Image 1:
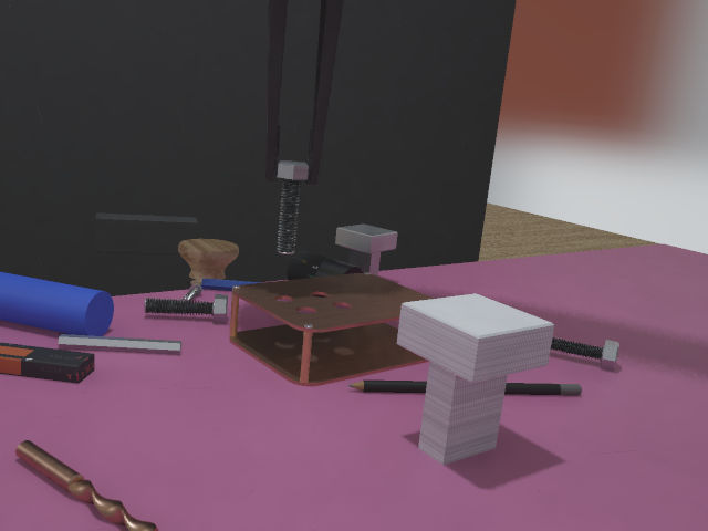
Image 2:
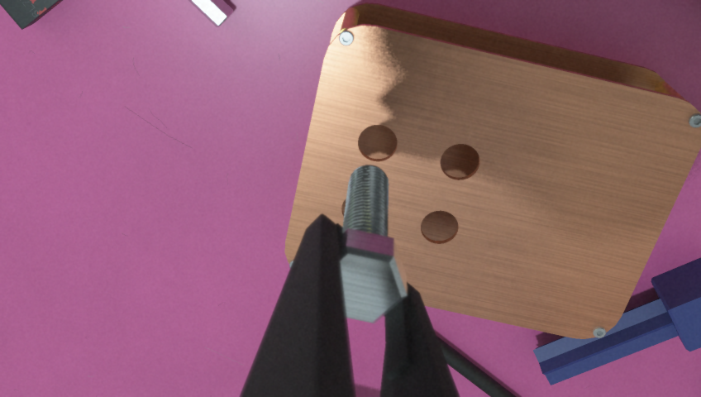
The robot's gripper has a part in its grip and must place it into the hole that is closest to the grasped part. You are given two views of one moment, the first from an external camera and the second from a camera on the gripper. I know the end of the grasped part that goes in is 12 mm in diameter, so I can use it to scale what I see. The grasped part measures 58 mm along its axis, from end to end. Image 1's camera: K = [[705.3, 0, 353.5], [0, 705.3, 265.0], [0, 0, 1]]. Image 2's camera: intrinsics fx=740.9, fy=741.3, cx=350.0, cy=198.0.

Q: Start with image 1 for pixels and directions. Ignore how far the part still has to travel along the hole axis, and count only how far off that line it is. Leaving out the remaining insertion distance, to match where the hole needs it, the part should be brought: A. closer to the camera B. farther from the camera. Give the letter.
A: B
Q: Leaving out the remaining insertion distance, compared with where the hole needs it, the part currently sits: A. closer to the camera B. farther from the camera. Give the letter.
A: A
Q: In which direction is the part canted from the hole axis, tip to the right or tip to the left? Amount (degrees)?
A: 0.0°
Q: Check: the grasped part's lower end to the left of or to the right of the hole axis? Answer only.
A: Left
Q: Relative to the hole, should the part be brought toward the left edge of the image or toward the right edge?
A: It should be brought toward the right edge.
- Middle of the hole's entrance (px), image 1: [284, 298]
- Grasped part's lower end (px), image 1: [285, 252]
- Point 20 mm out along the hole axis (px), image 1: [286, 269]
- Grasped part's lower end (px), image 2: [368, 182]
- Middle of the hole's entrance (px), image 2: [377, 143]
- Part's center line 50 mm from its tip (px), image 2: [362, 270]
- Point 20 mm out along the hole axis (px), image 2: [376, 167]
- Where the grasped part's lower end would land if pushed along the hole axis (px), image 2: [371, 142]
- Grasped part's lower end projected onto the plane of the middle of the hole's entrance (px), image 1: [282, 299]
